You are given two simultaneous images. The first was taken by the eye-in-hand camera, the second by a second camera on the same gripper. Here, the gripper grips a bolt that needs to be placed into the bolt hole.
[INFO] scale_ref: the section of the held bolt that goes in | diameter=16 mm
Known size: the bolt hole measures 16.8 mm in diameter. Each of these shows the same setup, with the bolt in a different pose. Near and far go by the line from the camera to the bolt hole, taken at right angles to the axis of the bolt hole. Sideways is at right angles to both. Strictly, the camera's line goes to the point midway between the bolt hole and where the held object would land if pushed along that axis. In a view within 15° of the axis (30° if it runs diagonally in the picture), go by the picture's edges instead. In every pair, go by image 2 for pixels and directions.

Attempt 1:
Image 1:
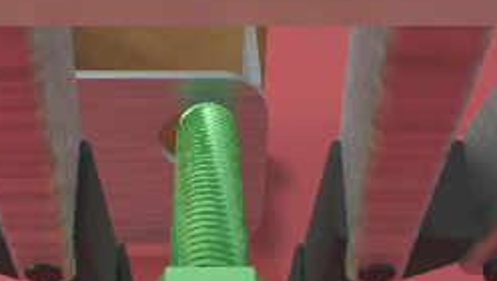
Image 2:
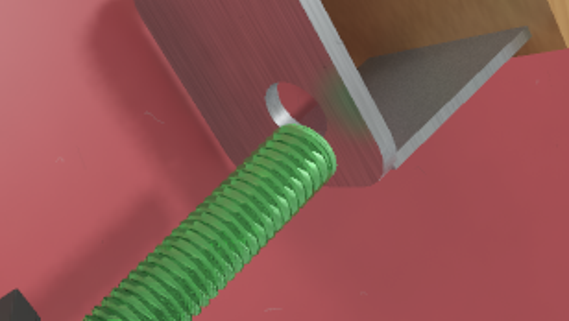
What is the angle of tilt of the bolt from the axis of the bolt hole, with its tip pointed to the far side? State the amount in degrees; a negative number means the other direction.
2.7

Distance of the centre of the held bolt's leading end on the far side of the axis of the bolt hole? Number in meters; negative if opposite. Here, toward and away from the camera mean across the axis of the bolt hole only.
-0.0045

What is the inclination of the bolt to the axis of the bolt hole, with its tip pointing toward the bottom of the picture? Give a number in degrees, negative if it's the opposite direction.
-1.9

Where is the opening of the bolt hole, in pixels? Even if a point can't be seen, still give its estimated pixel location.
(295, 112)

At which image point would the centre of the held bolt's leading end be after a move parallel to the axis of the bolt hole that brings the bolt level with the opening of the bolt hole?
(329, 129)

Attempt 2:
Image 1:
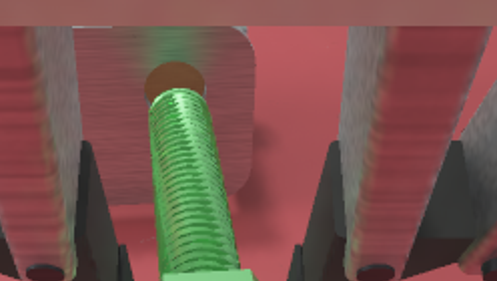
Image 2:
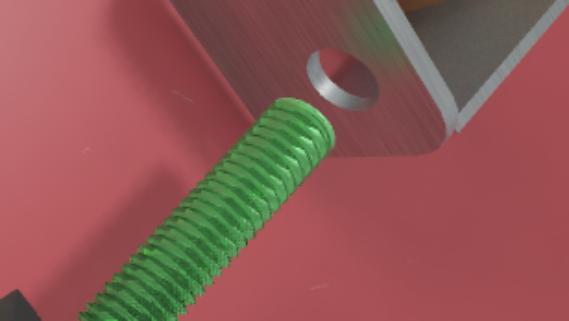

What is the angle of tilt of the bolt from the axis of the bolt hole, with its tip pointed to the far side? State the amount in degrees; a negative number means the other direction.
-0.1

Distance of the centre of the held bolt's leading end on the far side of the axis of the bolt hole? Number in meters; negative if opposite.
0.0002

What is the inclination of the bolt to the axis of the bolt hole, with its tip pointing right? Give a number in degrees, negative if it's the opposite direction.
-0.4

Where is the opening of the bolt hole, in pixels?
(341, 80)

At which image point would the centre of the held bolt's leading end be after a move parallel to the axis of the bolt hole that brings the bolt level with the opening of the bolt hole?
(342, 82)

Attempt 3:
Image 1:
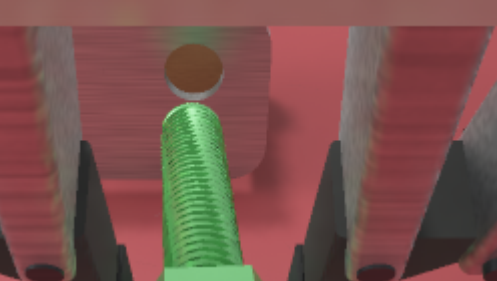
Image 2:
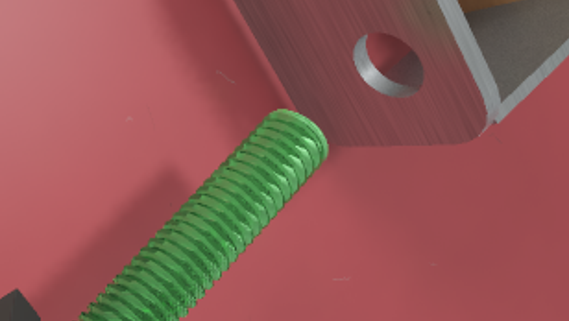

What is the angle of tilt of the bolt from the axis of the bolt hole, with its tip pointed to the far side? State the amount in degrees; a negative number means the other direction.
3.2

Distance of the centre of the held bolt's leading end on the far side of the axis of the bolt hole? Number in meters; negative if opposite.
0.0030

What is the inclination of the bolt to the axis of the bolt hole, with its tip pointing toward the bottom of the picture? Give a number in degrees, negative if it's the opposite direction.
-5.0

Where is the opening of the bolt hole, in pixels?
(387, 65)

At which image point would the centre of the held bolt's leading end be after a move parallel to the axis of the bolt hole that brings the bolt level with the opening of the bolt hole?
(374, 67)

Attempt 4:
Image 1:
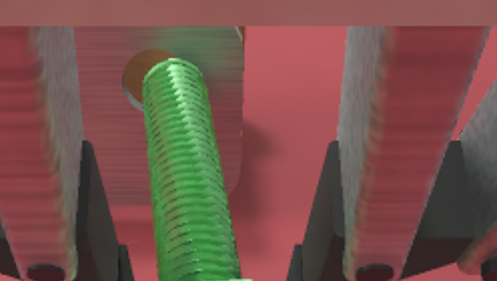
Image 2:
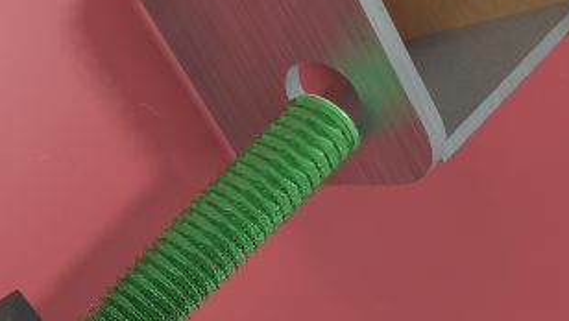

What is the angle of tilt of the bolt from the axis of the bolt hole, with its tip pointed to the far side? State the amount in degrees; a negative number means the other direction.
-10.5

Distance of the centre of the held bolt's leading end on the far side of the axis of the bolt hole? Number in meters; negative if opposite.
0.0022

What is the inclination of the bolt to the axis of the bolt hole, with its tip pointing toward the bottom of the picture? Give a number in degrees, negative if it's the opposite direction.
-1.8

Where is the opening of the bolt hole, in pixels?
(321, 97)

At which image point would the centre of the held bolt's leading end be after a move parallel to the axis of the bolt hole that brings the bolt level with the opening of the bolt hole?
(331, 117)

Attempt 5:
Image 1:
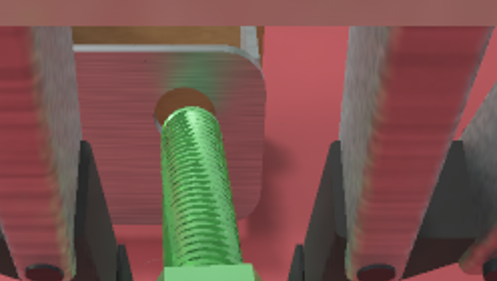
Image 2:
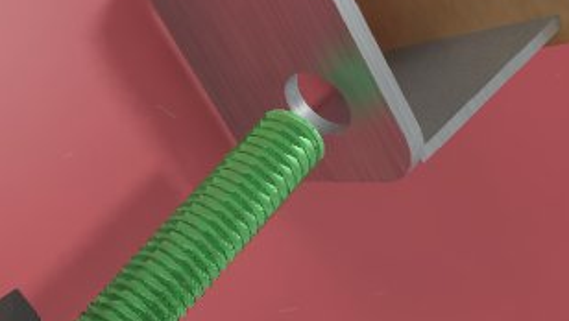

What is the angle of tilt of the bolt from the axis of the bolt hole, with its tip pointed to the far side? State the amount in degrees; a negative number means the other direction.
2.3

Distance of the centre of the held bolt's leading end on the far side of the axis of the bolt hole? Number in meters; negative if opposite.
0.0012

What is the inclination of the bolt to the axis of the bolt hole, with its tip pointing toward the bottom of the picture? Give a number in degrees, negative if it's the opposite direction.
-4.8

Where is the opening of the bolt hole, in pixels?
(316, 105)

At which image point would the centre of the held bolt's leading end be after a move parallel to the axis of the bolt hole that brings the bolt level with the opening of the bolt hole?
(319, 112)

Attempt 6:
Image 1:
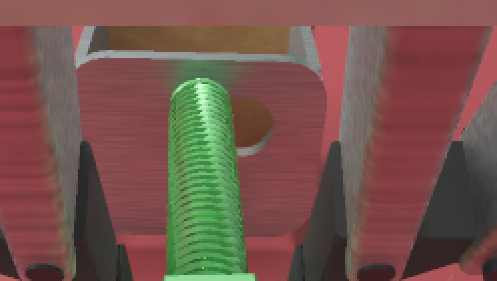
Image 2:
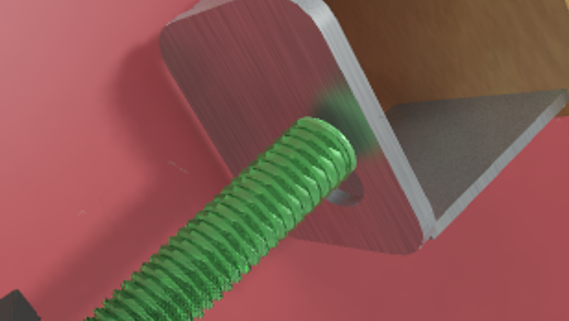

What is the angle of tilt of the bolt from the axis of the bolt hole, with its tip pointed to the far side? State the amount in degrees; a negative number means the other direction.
-2.6

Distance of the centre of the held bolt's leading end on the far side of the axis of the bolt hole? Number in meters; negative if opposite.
-0.0114

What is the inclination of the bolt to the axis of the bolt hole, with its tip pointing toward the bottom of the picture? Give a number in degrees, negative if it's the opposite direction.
-0.5

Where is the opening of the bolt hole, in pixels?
(329, 177)

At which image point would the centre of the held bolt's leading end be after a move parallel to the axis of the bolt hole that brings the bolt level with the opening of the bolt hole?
(332, 138)
